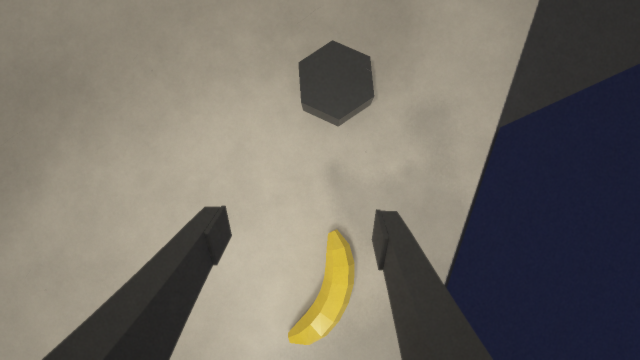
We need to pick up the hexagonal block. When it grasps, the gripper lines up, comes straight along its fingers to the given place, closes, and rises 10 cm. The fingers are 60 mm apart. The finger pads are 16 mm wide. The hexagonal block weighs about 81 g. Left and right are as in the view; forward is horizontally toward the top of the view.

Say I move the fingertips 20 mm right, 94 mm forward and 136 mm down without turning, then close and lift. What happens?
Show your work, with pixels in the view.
Open fingertips: (304, 117) and (365, 118)
Their height above the table: 12 mm
Way in: clear.
The fingers overlap it by 10 mm from their tips.
They meet a corner or a slope.
That's too steep for friction to hold.
Answer: It slips out as the fingers close.

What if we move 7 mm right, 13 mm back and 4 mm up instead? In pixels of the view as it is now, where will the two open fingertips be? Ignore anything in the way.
(242, 254) and (395, 258)
